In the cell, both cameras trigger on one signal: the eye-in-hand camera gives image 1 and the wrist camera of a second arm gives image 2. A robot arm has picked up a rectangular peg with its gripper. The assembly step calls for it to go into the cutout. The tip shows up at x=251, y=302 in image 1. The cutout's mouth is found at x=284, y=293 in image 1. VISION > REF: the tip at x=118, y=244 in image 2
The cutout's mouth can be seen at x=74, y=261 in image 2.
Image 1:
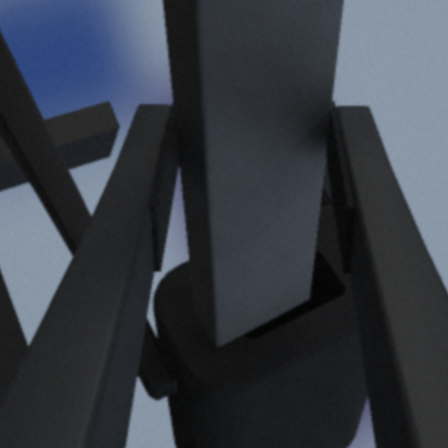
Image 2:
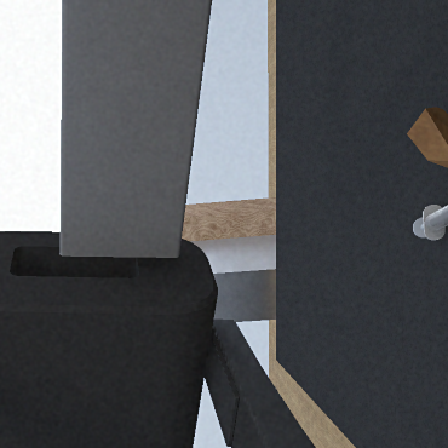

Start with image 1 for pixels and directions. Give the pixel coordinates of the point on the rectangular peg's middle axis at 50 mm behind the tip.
x=253, y=83

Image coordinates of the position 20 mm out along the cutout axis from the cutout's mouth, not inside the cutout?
x=290, y=224

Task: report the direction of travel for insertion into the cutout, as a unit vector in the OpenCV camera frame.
[0.00, 0.62, 0.79]

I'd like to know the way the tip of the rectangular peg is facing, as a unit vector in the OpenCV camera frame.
[0.01, 0.62, 0.79]

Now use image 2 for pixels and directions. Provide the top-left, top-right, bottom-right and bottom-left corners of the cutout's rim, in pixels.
x=14, y=246, x=135, y=248, x=139, y=278, x=8, y=275

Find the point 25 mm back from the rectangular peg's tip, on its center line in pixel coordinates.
x=130, y=57

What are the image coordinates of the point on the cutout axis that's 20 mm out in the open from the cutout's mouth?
x=76, y=121

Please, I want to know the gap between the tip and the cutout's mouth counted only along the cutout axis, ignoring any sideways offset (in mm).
2.7 mm

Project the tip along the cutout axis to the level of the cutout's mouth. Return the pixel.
x=117, y=261

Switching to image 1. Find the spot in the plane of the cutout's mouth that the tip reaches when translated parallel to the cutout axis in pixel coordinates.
x=251, y=310

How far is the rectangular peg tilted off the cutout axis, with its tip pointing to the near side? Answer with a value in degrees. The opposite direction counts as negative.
0

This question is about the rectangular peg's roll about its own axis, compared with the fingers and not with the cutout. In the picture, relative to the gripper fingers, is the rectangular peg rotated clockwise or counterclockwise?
It's rotated counterclockwise.

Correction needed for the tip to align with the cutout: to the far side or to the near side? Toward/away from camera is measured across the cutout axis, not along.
Far side

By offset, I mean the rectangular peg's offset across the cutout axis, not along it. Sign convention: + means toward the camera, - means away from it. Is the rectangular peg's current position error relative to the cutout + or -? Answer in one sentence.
The error is +.
